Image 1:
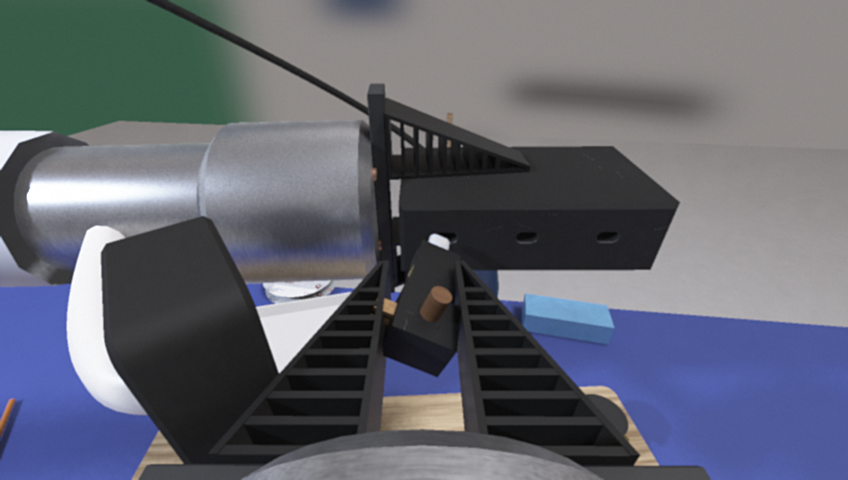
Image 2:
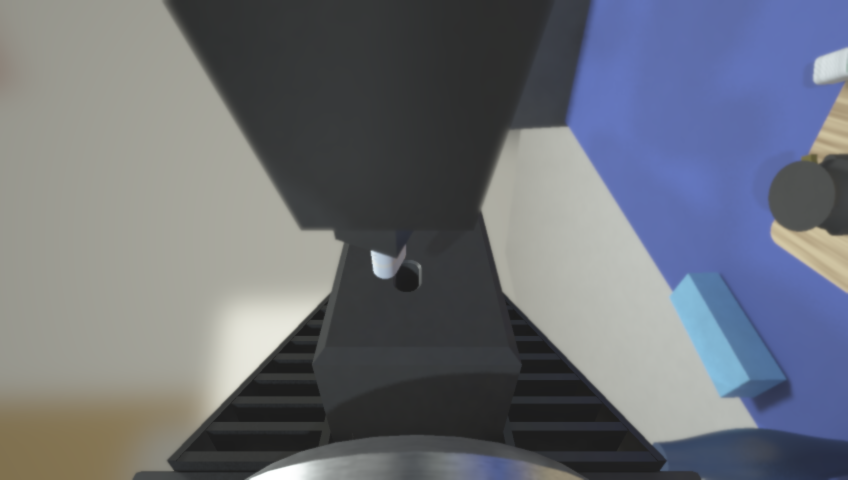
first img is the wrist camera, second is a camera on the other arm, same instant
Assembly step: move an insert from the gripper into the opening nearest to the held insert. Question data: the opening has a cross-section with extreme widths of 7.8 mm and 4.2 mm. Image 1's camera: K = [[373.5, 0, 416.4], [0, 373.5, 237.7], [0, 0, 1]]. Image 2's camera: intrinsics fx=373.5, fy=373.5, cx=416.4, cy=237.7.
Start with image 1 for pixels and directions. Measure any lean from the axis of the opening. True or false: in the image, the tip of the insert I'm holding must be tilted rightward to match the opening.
False
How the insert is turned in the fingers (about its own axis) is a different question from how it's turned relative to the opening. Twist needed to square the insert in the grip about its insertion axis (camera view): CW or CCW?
CCW
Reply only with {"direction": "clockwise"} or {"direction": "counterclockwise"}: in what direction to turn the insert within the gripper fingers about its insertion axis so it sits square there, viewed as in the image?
{"direction": "counterclockwise"}
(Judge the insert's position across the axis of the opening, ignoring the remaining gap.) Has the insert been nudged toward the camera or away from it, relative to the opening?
Toward it
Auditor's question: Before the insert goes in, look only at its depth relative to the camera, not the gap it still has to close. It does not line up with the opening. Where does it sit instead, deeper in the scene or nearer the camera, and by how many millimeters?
Nearer the camera, 3 mm
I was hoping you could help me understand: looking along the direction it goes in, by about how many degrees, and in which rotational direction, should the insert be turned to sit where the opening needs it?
22.2° counterclockwise
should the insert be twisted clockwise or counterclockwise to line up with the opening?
counterclockwise
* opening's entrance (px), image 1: (446, 238)
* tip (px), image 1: (439, 240)
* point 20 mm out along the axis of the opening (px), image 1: (450, 272)
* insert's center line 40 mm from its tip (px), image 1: (421, 324)
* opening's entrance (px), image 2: (407, 275)
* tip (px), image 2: (390, 262)
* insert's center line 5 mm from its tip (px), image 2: (388, 241)
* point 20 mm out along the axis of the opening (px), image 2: (405, 174)
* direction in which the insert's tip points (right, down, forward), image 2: [0.00, 0.70, 0.72]
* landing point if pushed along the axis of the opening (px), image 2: (391, 286)
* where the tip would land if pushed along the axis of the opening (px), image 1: (438, 231)
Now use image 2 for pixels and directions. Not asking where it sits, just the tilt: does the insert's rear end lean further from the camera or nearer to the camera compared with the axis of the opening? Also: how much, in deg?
nearer, 9.1°
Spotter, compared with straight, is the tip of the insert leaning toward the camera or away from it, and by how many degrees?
Away from the camera, 9.1°
